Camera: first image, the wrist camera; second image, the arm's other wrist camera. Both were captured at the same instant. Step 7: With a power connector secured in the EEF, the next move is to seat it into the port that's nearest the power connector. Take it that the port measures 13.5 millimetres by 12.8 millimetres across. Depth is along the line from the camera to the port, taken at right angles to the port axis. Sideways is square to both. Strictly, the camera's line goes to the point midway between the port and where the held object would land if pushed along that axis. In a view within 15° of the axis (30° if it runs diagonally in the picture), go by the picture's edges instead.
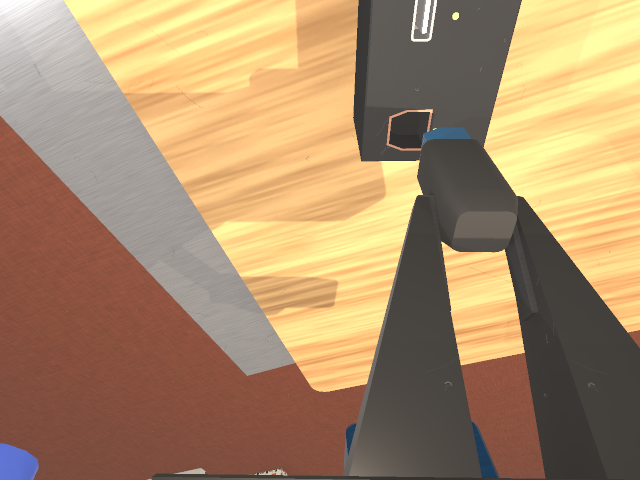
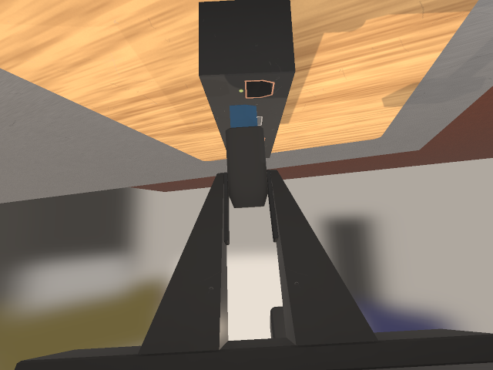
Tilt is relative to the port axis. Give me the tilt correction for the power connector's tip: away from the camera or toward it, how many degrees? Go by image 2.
Away from the camera, 2.1°
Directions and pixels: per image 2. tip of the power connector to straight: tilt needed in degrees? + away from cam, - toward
+2.1°
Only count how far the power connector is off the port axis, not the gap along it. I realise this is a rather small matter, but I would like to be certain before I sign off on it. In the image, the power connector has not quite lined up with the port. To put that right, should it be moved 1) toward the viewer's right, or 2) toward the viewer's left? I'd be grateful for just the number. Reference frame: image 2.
1
